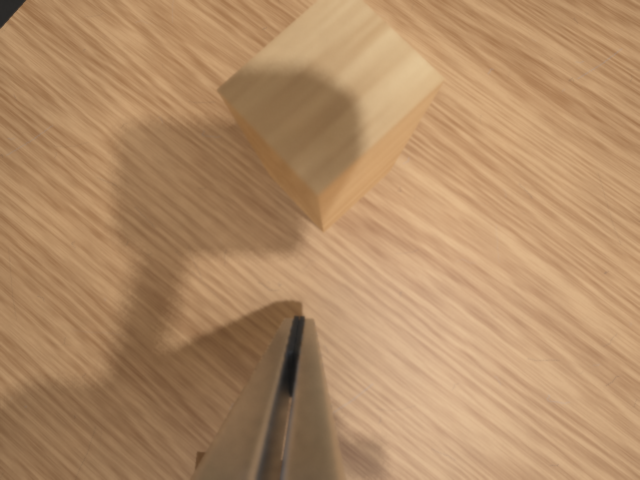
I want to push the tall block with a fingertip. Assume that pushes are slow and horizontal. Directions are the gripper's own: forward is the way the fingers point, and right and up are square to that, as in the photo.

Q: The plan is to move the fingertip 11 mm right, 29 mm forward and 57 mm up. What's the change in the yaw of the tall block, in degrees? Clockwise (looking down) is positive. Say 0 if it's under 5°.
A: -11

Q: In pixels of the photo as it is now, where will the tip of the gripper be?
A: (335, 159)
